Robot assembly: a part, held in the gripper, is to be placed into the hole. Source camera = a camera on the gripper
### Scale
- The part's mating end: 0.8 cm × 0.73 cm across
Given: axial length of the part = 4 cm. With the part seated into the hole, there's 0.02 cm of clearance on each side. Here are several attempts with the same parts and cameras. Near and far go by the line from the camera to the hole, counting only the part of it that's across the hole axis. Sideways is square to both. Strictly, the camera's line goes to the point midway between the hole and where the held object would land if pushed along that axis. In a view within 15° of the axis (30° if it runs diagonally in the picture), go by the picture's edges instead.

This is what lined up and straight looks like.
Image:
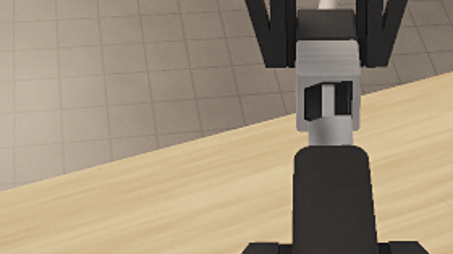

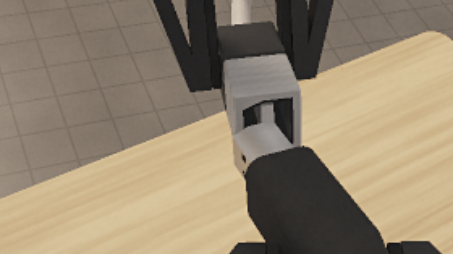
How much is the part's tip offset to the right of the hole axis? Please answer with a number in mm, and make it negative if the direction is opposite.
-3.6

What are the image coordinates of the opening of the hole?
(268, 123)

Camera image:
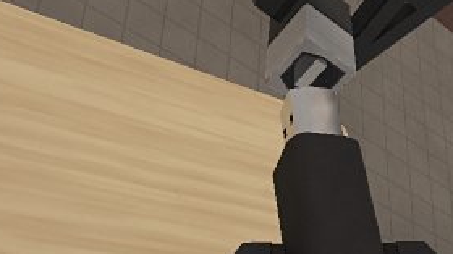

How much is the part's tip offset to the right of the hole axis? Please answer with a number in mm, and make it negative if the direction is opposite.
-0.9

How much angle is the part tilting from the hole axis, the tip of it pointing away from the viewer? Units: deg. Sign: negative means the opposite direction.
-16

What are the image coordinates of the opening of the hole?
(310, 77)

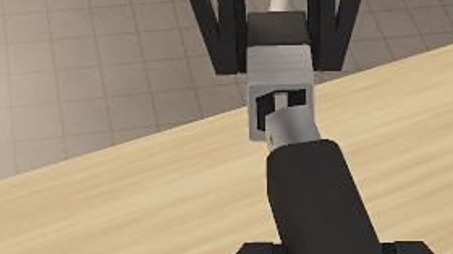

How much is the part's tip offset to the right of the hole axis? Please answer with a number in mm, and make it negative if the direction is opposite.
0.7

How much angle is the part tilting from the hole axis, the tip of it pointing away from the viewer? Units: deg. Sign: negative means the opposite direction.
-5

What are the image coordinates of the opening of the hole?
(281, 112)

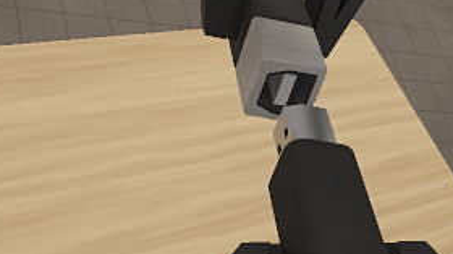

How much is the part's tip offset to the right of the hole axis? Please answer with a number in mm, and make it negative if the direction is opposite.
0.6

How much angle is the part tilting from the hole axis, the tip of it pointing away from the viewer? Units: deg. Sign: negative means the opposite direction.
0

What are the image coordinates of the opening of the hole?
(285, 93)

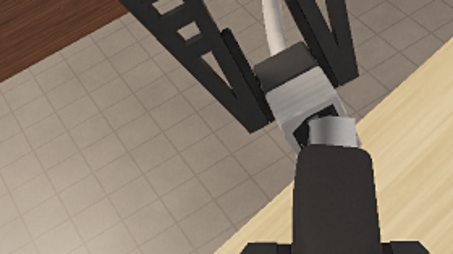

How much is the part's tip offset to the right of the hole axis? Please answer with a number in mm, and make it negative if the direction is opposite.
1.4

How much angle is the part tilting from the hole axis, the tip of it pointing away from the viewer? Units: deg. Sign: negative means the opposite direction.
0

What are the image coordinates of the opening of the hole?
(321, 135)

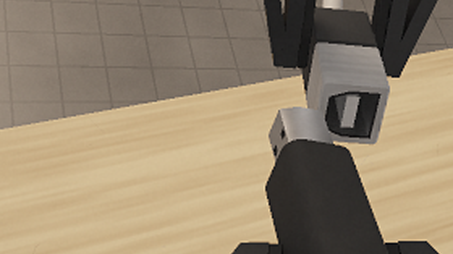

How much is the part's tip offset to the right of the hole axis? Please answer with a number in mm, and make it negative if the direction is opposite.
-9.9

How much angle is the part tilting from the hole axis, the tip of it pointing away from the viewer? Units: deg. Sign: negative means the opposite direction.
-4

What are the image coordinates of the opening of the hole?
(350, 114)

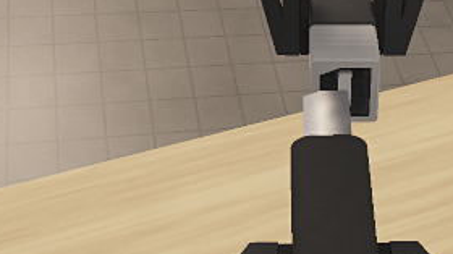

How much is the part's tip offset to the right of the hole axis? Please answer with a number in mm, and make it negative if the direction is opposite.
-3.4

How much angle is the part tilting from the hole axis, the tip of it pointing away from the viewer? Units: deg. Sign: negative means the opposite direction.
-14

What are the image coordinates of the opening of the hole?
(344, 92)
